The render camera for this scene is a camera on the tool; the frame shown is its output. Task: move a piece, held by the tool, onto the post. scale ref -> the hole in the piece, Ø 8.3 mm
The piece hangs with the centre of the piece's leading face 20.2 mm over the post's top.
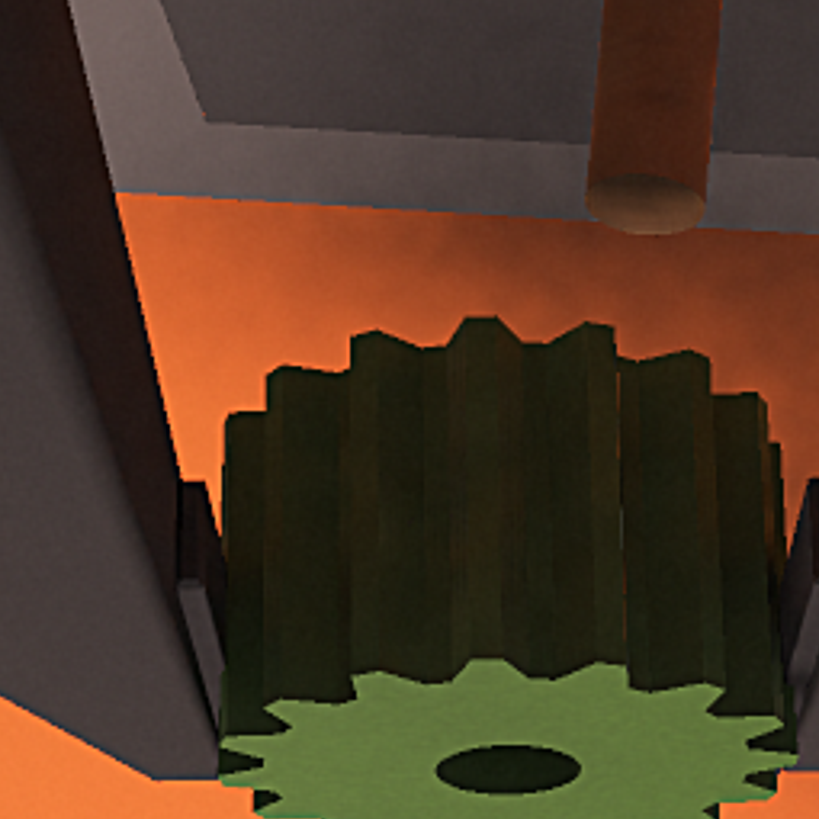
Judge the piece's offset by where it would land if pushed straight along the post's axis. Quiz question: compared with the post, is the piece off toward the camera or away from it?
Toward it
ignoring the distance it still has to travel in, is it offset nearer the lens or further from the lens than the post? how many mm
nearer the lens, 5.3 mm
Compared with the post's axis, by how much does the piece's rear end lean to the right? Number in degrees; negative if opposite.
+6
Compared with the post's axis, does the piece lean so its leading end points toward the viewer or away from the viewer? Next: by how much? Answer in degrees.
Away, 4°
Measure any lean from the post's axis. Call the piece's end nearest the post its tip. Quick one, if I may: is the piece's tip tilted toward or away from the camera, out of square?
Away
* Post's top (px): (644, 205)
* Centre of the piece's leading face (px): (502, 459)
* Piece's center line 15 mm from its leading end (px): (507, 698)
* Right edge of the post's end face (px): (704, 211)
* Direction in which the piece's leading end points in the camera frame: [-0.04, -0.96, 0.27]
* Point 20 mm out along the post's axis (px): (618, 504)
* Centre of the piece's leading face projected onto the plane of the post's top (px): (533, 148)
